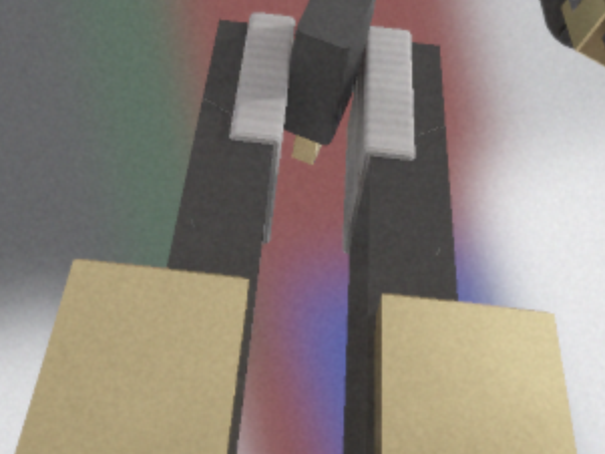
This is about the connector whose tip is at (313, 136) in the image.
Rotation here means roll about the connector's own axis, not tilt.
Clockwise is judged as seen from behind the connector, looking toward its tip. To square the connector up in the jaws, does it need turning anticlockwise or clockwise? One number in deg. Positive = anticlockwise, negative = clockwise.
16
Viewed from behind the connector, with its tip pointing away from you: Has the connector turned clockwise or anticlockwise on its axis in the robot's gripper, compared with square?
clockwise
